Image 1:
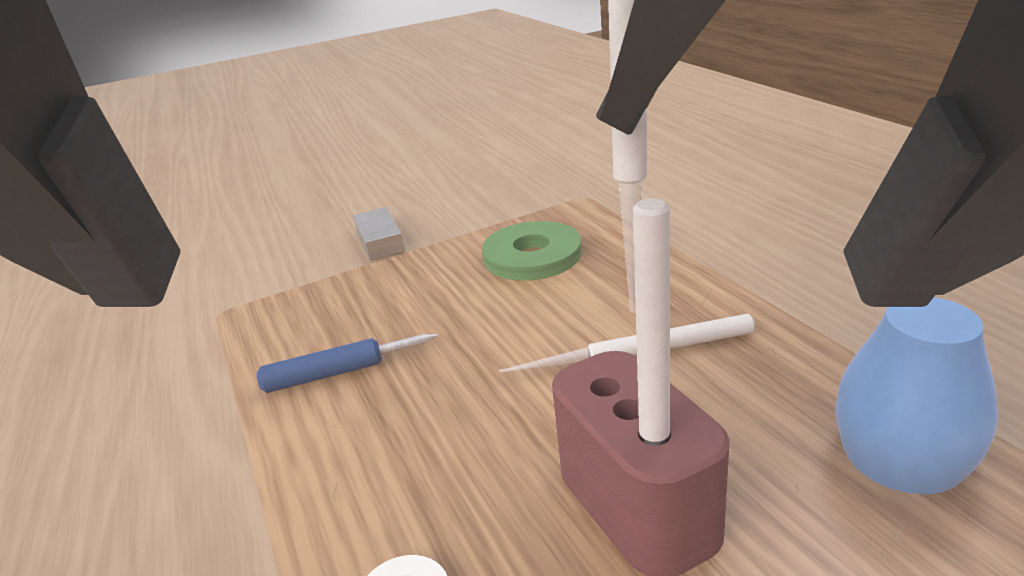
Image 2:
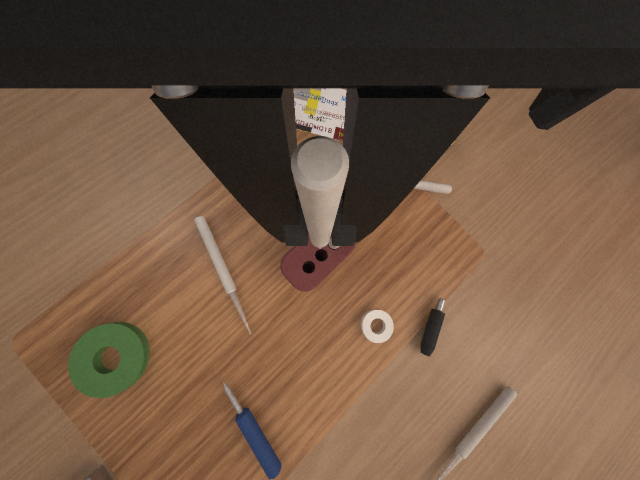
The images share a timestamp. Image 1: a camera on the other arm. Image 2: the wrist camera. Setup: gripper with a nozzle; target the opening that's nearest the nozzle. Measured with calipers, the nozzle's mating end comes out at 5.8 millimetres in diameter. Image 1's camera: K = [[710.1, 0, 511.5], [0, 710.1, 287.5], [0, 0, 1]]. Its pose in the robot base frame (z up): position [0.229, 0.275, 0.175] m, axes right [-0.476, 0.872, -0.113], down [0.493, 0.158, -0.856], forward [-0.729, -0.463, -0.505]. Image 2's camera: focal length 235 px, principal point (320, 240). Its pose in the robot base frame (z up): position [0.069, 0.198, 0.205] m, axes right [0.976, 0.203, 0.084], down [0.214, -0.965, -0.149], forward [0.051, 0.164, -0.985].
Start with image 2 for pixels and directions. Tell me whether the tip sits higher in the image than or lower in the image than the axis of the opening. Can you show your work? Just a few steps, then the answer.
Tip at (320, 248), opening at (321, 255)
Gap along the axis ≈ 31.2 mm
Pushed straight in, it lands at (316, 253)
Its miss has a component of 1.9 px up in the image
Scale that way ≈ 1.4 px/mm
Offset = 1.9 / 1.4 = 1.4 mm
=> Higher
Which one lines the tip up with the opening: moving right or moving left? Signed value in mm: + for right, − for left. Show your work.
Tip at (320, 248), opening at (321, 255)
Gap along the axis ≈ 31.2 mm
Pushed straight in, it lands at (316, 253)
Its miss has a component of 5.2 px left
Scale that way ≈ 1.4 px/mm
Offset = 5.2 / 1.4 = 3.7 mm
=> 3.7
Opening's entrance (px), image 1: (628, 409)
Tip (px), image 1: (632, 311)
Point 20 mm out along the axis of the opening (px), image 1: (626, 353)
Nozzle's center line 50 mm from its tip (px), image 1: (629, 126)
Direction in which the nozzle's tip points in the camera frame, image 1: [0.09, 0.90, 0.44]
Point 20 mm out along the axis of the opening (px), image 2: (324, 252)
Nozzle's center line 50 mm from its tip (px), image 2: (320, 232)
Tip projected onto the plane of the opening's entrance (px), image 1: (635, 401)
